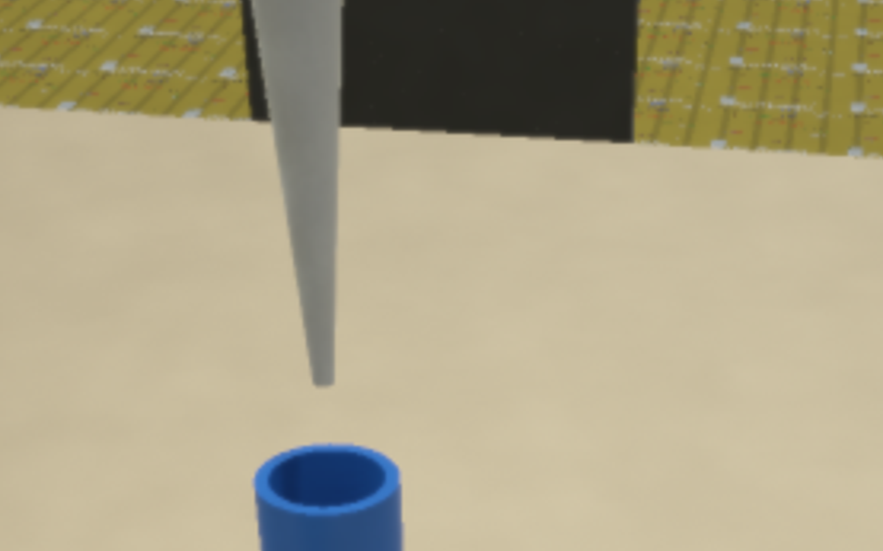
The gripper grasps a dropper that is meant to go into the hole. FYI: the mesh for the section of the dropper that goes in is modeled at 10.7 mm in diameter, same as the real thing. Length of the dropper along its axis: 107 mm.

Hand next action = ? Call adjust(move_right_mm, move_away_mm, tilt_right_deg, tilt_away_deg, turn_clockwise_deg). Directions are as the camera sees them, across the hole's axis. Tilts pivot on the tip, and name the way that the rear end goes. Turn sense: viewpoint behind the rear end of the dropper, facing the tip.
adjust(-0.3, -0.2, 0, 0, 0)
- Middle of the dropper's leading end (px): (323, 382)
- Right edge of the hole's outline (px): (386, 474)
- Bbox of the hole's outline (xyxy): [268, 450, 386, 507]
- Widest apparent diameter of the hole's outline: 118 px
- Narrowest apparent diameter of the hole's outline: 57 px
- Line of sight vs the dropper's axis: 65 deg
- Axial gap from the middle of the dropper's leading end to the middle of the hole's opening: 10.2 mm
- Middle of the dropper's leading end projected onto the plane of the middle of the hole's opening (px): (330, 476)
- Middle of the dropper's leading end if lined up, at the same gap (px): (320, 383)
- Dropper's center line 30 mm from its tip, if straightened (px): (300, 55)
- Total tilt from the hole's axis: 0 deg
